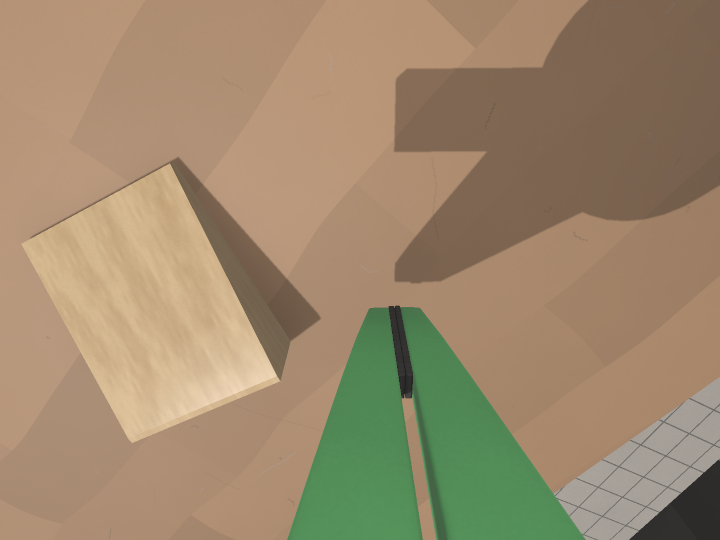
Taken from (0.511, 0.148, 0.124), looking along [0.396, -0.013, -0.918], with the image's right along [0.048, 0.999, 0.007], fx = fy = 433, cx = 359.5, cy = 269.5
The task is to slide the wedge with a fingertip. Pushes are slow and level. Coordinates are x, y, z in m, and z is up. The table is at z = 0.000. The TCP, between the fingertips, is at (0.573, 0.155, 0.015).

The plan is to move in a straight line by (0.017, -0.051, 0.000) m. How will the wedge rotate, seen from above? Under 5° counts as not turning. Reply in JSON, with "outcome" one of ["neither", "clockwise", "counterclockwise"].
{"outcome": "clockwise"}

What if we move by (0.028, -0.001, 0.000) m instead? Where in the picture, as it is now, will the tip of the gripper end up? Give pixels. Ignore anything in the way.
(391, 394)
